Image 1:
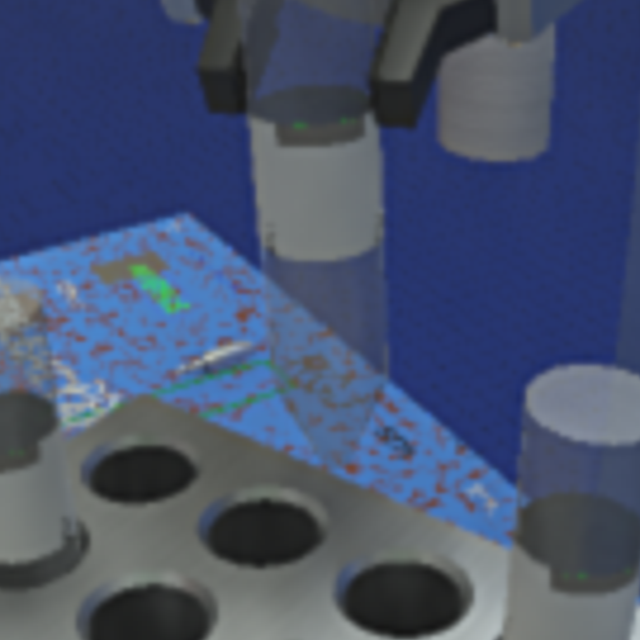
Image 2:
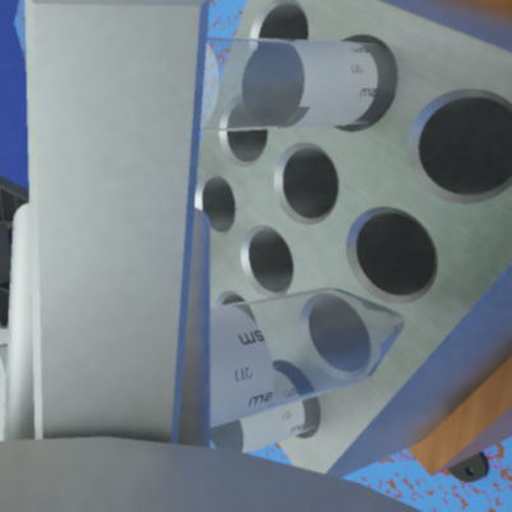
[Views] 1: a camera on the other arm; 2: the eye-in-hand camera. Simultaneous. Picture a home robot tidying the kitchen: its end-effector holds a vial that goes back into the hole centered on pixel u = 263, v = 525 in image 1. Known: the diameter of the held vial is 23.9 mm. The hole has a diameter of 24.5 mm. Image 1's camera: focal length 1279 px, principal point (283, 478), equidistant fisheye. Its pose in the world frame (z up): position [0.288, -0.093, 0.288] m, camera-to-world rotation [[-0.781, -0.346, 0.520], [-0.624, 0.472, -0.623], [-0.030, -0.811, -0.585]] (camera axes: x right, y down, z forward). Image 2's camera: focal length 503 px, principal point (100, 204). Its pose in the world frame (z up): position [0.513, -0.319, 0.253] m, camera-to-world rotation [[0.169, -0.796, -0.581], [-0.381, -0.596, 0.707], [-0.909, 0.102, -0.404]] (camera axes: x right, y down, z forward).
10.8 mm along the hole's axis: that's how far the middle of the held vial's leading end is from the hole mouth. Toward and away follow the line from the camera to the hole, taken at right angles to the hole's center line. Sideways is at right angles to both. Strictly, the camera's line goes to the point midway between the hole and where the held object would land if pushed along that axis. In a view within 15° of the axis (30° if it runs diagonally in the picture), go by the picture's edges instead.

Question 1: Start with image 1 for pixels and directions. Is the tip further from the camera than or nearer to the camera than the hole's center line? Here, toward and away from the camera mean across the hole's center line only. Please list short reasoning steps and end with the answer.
Image 1: tip at (335, 461), hole at (263, 525)
Image 2: tip at (393, 321), hole at (387, 255)
Let g be the gap along the axis, d the offset away from image 1's camera, and s the offset to the right in image 1
s ≈ 15.9 mm
In image 1 it looks 12.9 mm out along the axis: 0.79 g + 0.61 d - 0.02 s = 12.9
In image 2 it looks 3.6 mm out along the axis: 0.61 g - 0.77 d + 0.19 s = 3.6
Solving: g = 10.7 mm, d = 7.8 mm
So: Further

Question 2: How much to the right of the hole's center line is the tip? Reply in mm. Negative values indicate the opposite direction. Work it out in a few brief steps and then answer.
Tip at (335, 461), hole at (263, 525)
Gap along the axis ≈ 10.8 mm
Pushed straight in, it lands at (335, 501)
Its miss has a component of 73.3 px to the right
Scale that way ≈ 4.6 px/mm
Offset = 73.3 / 4.6 = 15.9 mm
So: 15.9

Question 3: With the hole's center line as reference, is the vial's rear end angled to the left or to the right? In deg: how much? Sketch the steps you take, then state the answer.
Tip at (335, 461)
50 mm back along its center line: (322, 250)
If it were straight, that would be at (333, 250)
The difference has a component of 10.6 px to the left
At about 5.15 px/mm, that's 10.6 / 5.15 = 2.1 mm
Its rear end leans asin(2.1 / 50) = 2° that way, so its tip points to the right
So: 2 degrees left

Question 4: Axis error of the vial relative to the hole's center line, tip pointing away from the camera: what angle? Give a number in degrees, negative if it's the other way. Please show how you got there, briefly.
If it were straight, the vial would be seen about 55° from end-on
It's seen about 55° from end-on
Its rear end leans 55 - 55 = 0°
So: 0
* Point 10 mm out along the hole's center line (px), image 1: (261, 487)
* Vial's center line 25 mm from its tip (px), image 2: (326, 337)
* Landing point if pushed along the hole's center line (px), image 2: (420, 313)
